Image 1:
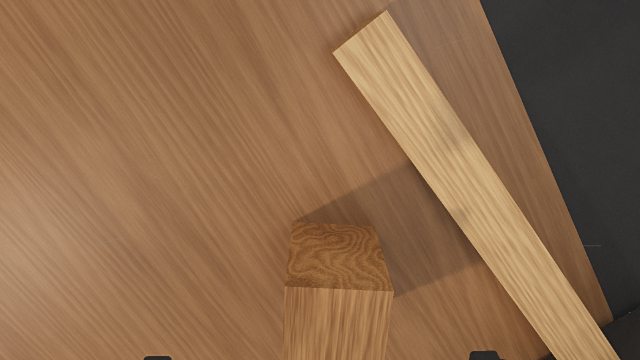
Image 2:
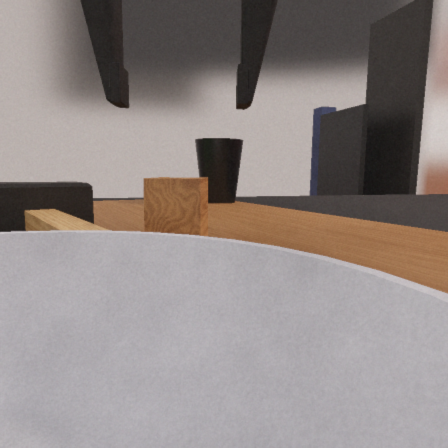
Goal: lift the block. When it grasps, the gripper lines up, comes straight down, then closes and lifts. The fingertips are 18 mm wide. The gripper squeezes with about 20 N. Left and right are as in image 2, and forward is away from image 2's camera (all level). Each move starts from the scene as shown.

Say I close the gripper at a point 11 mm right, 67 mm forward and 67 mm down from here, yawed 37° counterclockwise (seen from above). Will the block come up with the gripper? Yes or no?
No

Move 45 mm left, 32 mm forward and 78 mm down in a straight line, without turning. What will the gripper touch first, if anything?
The block

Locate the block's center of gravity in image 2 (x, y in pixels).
(178, 213)

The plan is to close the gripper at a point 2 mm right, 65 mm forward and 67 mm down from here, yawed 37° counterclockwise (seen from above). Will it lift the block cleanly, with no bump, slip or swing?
No

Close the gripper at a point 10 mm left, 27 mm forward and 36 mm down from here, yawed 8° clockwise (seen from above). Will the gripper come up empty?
Yes

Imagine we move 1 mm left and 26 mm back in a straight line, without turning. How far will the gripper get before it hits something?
All the way

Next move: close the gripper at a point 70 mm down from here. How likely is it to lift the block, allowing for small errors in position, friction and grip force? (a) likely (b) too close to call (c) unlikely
a

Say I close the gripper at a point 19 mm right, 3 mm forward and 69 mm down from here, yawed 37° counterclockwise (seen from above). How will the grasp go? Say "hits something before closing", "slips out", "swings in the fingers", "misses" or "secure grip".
slips out

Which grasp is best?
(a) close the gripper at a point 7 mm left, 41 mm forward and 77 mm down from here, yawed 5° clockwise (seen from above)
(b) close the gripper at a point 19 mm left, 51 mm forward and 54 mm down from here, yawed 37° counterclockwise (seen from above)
(a)

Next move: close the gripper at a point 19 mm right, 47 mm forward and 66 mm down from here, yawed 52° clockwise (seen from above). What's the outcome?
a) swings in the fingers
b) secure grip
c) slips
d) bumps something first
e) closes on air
c

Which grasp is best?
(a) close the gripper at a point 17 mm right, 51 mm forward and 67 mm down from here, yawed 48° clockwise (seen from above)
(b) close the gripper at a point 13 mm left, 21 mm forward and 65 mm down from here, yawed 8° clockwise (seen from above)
(b)
